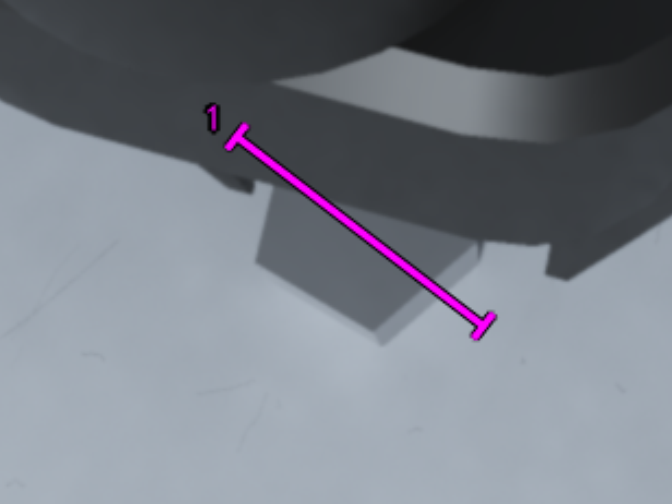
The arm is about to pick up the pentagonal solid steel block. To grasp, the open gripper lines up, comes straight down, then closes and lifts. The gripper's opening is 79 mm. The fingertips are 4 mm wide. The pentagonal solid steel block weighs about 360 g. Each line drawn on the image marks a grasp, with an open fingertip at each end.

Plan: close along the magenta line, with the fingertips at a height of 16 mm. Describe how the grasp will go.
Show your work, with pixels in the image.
Open fingertips: [236, 136] and [483, 326]
Way in: clear.
The fingers overlap it by 8 mm from their tips.
Width at the pads: 48 mm
Once gripped, the pads press on it about 20° from head-on.
Weight: about 360 g
Center of mass: [368, 229], 2 mm horizontally from the middle of where it's gripped
The pads can hold that.
Answer: It's held firmly, and lifts cleanly.
